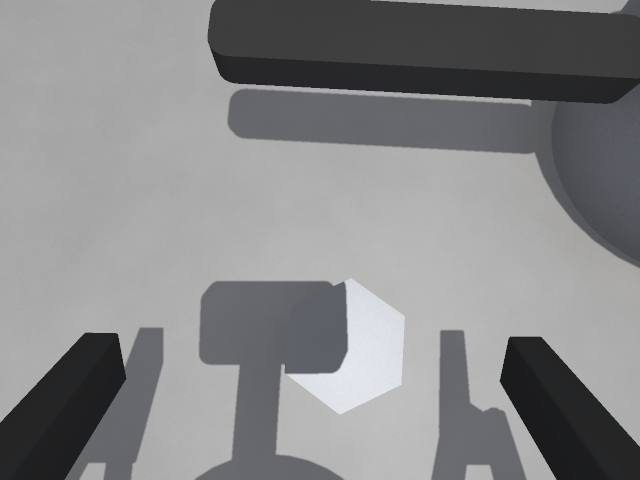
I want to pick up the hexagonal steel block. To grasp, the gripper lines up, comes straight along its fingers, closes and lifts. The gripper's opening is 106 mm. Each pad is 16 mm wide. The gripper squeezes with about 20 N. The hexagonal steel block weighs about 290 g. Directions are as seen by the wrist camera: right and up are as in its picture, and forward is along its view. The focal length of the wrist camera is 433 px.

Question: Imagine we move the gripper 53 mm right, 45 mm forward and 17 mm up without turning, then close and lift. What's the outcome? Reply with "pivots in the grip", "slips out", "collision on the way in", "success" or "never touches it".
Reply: collision on the way in

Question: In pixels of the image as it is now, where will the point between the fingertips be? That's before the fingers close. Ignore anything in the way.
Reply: (454, 282)

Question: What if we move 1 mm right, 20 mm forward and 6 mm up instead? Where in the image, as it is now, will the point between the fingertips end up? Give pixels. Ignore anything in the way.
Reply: (318, 322)

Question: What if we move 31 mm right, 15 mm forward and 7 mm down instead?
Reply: (412, 369)

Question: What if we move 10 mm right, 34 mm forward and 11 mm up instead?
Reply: (344, 300)

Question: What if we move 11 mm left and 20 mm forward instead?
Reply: (279, 341)

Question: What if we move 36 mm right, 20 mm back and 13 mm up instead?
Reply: (468, 324)

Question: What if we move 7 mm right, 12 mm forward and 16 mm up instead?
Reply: (339, 295)
